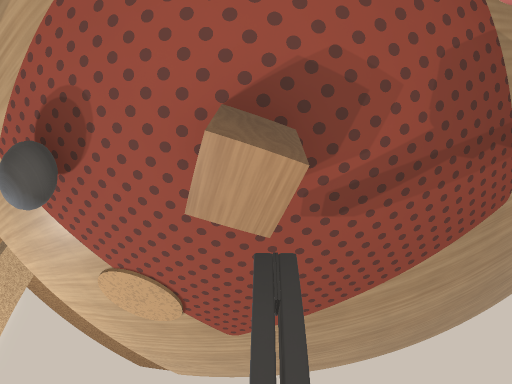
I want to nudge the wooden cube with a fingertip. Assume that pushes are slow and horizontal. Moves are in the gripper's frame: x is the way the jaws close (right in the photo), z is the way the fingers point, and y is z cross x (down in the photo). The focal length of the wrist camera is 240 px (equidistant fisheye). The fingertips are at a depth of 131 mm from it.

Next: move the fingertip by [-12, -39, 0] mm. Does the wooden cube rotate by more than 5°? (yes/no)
yes
